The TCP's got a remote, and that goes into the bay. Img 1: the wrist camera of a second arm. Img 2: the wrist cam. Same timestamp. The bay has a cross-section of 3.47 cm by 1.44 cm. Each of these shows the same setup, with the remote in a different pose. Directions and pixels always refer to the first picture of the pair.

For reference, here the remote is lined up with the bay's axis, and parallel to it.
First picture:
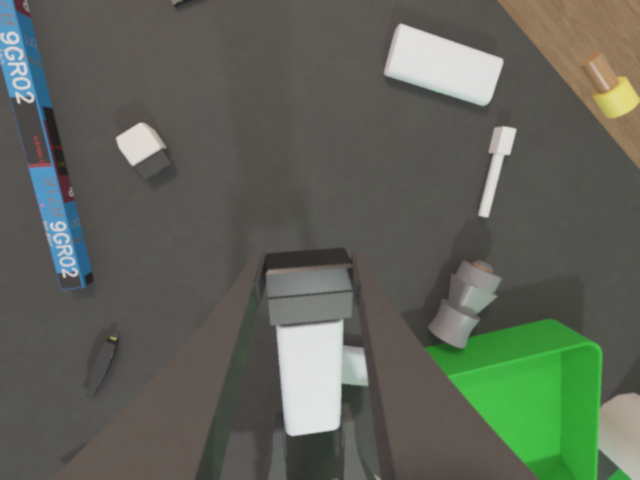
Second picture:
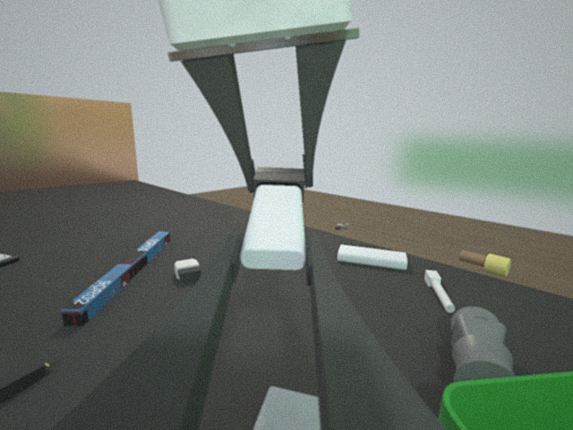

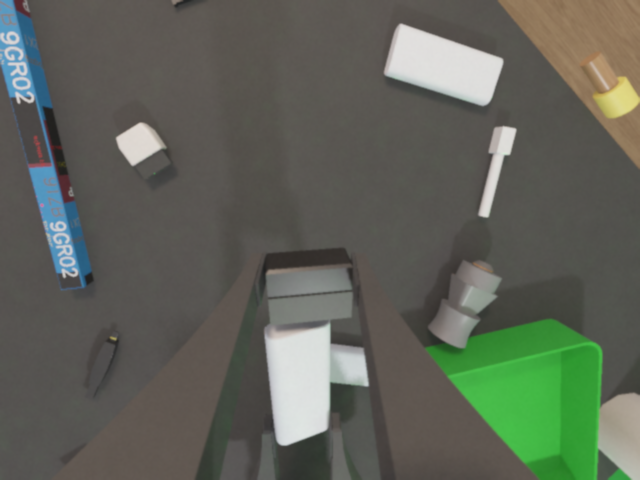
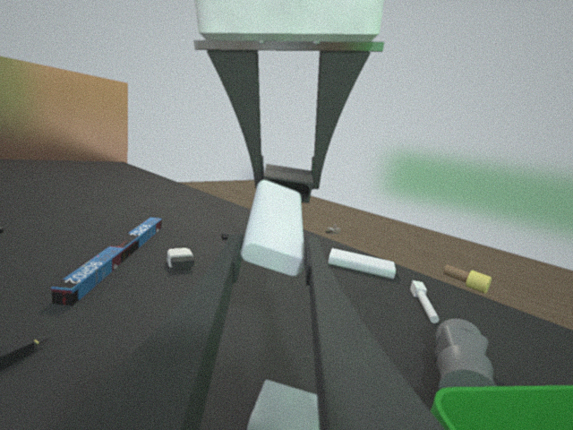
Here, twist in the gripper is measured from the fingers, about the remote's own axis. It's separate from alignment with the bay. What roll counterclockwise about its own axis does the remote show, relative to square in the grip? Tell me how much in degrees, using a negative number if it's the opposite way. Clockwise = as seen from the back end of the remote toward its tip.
-20
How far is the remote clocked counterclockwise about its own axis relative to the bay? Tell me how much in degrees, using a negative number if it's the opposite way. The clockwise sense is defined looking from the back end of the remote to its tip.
-13

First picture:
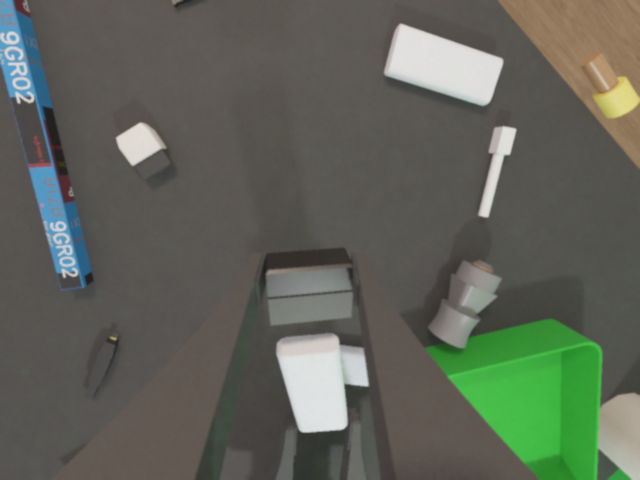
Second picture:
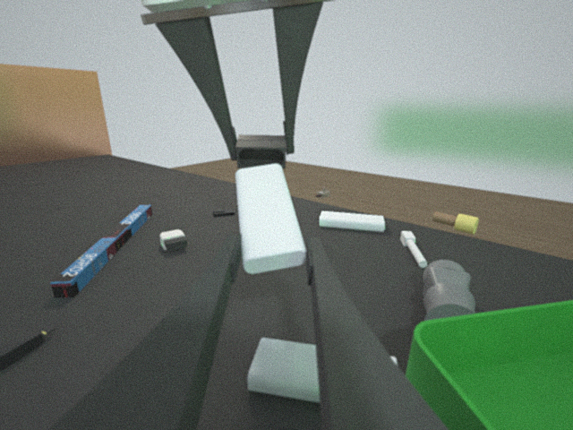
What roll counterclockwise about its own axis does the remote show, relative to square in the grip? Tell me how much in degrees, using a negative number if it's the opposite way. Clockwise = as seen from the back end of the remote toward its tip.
6
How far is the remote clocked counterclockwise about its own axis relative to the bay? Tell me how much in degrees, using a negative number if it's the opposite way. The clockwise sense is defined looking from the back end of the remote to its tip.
7
